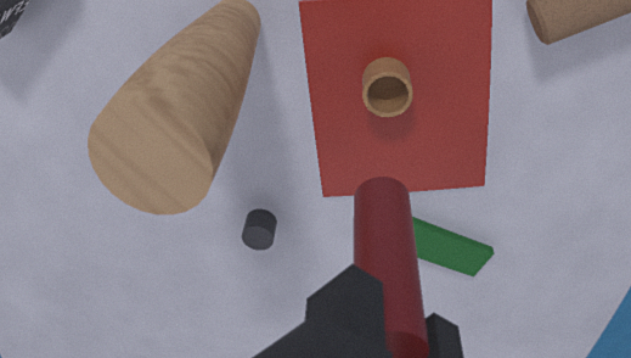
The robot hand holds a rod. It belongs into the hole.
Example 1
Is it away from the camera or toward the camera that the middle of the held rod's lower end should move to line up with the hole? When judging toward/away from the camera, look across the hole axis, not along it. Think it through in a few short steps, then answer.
Tip at (381, 199), hole at (387, 95)
Gap along the axis ≈ 85.4 mm
Pushed straight in, it lands at (374, 83)
Its miss has a component of 12.8 px toward the camera
Scale that way ≈ 1.95 px/mm
Offset = 12.8 / 1.95 = 6.6 mm
Final answer: away

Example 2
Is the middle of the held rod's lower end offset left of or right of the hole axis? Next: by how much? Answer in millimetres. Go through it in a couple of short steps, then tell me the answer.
Tip at (381, 199), hole at (387, 95)
Gap along the axis ≈ 85.4 mm
Pushed straight in, it lands at (374, 83)
Its miss has a component of 12.3 px left
Scale that way ≈ 2.17 px/mm
Offset = 12.3 / 2.17 = 5.7 mm
Final answer: 5.7 mm left

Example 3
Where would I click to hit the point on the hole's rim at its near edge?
(386, 76)

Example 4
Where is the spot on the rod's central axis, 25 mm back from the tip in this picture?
(384, 253)

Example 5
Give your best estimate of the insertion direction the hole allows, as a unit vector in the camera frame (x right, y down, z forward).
[-0.01, -0.43, 0.90]

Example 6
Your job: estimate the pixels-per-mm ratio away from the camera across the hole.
1.9

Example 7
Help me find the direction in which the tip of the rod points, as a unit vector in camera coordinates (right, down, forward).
[-0.01, -0.43, 0.90]

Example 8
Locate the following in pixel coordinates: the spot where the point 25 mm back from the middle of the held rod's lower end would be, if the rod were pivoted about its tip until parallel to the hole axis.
(384, 253)
